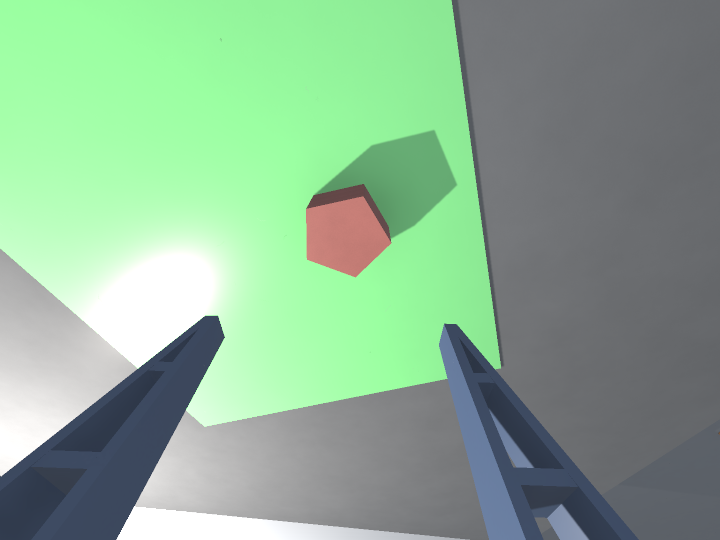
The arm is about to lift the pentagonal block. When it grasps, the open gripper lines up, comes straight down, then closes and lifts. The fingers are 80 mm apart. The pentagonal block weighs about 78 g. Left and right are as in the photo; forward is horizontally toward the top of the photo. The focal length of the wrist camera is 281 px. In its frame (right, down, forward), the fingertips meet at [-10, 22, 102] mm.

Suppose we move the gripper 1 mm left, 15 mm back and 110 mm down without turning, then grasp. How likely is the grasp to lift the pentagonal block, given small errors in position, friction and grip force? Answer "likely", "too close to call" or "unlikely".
too close to call

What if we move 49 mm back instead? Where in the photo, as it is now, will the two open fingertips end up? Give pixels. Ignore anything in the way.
[249, 405] and [424, 412]

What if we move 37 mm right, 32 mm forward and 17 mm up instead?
[306, 280] and [628, 292]

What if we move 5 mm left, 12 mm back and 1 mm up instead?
[215, 351] and [424, 358]

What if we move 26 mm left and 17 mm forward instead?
[130, 287] and [369, 295]
